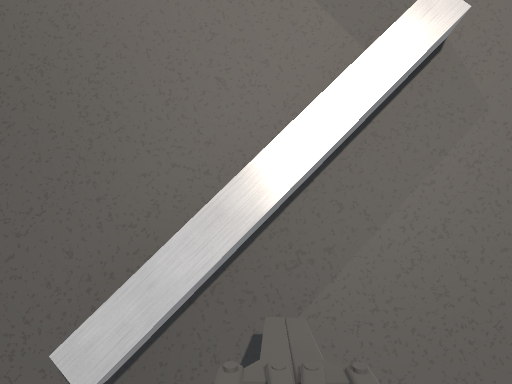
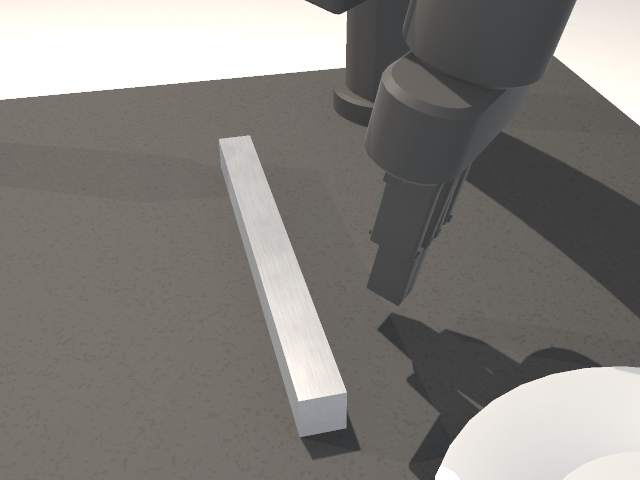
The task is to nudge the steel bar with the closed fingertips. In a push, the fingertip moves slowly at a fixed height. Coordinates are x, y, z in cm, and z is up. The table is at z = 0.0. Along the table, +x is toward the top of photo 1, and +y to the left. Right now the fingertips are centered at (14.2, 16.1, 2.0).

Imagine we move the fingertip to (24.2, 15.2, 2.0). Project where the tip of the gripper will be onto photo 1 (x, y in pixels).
(297, 135)

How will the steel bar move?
It slides along with almost no turn.

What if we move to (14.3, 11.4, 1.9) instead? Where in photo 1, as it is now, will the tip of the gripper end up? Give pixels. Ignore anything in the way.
(386, 338)
